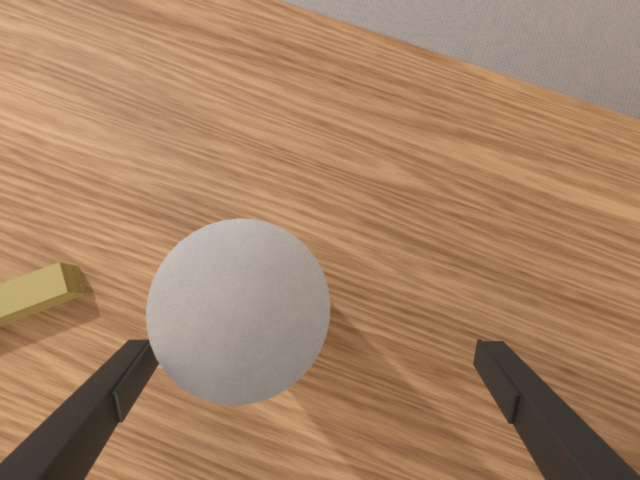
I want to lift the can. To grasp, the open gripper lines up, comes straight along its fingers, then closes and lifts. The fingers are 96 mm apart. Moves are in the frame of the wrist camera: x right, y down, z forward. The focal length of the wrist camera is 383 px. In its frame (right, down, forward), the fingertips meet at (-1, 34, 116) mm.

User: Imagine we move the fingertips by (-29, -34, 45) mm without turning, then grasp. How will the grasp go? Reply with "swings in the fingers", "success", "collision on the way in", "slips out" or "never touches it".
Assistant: success

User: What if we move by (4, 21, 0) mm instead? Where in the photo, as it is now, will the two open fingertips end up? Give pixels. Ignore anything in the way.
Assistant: (171, 420) and (488, 421)

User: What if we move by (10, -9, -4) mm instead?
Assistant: (186, 321) and (513, 323)

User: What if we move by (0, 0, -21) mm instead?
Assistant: (121, 375) and (509, 377)

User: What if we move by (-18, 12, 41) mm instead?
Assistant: (156, 351) and (391, 352)
